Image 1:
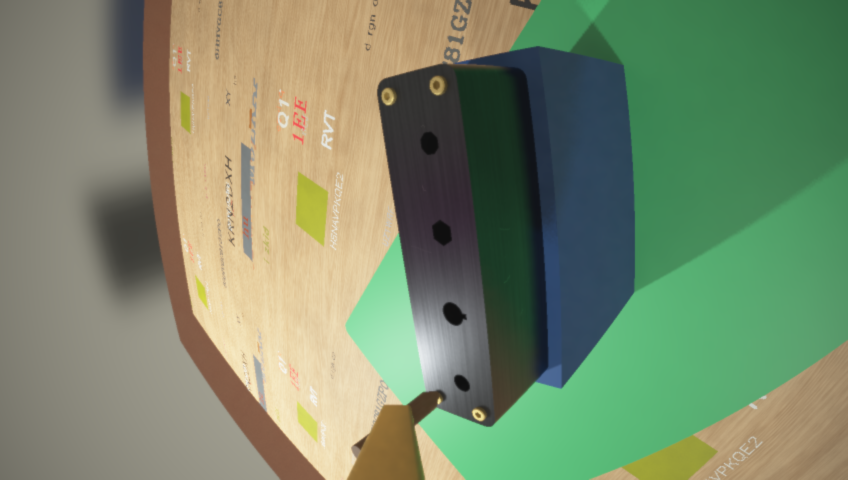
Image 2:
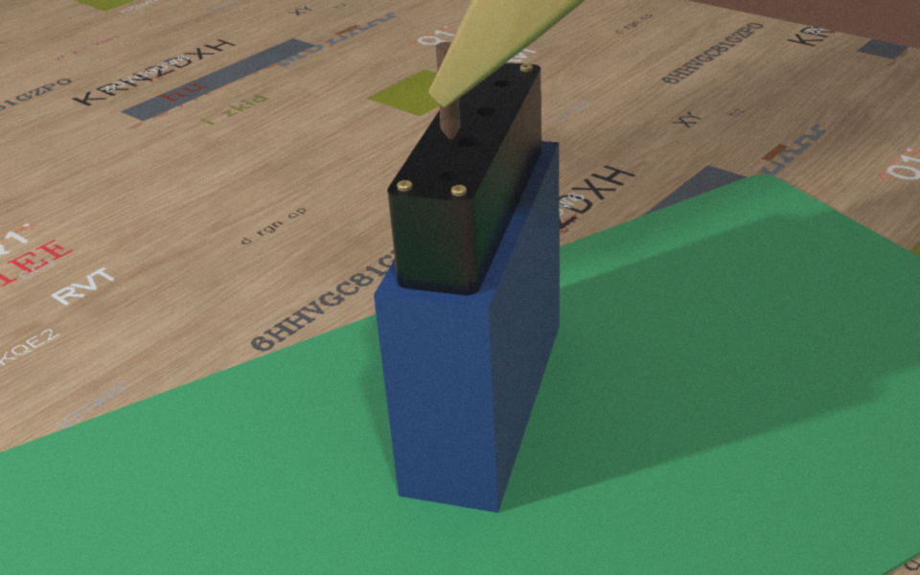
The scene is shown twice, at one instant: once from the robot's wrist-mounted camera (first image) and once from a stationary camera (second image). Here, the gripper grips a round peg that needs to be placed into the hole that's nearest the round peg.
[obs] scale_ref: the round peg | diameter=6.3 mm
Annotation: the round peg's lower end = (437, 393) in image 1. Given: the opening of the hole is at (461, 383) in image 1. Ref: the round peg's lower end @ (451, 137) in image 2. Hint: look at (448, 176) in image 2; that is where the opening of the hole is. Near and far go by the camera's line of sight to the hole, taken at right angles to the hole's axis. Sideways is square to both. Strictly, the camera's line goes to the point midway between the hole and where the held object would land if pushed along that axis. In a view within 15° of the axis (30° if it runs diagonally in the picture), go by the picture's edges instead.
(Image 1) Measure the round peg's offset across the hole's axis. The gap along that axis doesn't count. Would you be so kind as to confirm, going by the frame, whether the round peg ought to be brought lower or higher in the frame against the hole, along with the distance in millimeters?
Lower, 2 mm
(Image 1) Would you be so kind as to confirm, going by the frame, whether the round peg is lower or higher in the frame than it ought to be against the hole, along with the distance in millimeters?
Higher, 2 mm
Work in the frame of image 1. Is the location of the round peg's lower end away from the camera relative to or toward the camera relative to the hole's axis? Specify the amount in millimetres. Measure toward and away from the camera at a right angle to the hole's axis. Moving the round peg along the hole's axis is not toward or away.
Toward, 3 mm
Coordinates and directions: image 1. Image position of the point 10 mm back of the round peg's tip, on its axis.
(414, 411)
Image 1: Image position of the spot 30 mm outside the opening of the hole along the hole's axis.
(396, 435)
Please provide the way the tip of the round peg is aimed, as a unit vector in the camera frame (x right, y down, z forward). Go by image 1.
[0.64, -0.31, 0.70]
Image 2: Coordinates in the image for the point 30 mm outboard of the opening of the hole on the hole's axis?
(442, 91)
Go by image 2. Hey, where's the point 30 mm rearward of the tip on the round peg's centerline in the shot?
(446, 51)
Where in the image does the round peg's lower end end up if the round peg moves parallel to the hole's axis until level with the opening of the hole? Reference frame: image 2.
(453, 170)
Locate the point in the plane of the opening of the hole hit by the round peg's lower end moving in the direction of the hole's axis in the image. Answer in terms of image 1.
(462, 373)
